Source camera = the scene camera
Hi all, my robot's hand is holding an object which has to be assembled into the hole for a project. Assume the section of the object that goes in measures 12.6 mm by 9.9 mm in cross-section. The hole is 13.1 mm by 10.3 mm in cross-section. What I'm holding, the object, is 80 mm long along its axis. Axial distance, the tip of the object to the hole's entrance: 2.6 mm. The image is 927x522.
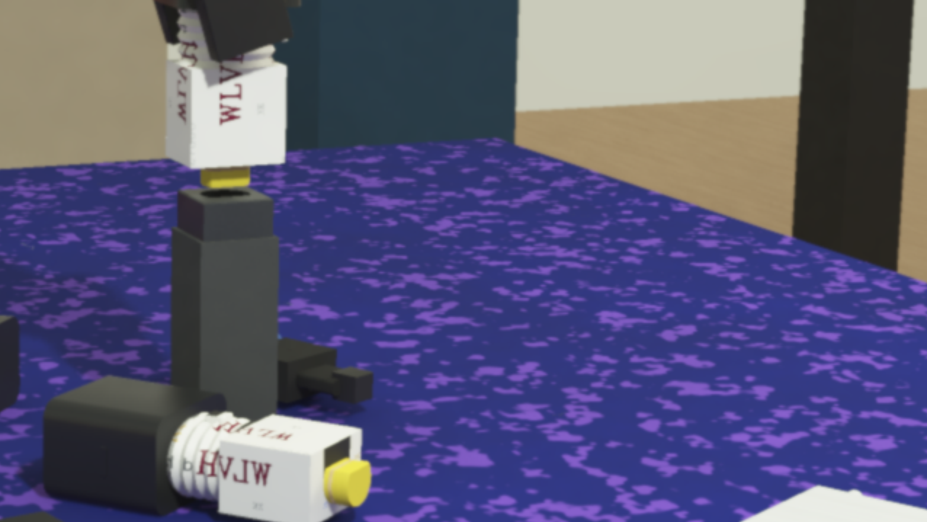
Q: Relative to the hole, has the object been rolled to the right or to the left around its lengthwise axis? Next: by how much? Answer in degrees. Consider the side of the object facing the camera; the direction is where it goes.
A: 0°

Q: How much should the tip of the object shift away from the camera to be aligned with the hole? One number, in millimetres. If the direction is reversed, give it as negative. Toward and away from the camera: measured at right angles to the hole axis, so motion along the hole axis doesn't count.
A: -0.1

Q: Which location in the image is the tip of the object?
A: [224, 184]

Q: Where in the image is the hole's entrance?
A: [225, 194]

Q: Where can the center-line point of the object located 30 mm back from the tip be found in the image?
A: [225, 69]

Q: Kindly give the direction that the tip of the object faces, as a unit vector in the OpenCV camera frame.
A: [-0.04, 0.98, 0.20]

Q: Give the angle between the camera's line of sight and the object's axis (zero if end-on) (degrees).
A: 79°

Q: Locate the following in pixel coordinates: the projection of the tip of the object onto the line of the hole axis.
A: [225, 184]

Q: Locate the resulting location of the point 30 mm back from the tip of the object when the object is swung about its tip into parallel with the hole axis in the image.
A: [225, 69]
